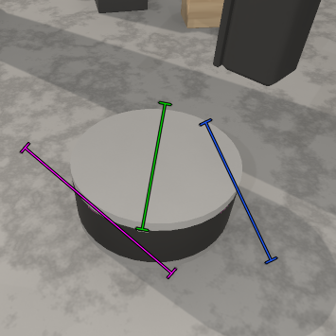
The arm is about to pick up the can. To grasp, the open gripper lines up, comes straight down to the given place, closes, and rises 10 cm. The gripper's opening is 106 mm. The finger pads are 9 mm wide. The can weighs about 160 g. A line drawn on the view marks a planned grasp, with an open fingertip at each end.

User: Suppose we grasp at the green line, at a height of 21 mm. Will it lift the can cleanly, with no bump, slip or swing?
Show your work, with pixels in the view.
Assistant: Open fingertips: (142, 229) and (165, 103)
Way in: a finger hits the can at (131, 220).
Answer: No.
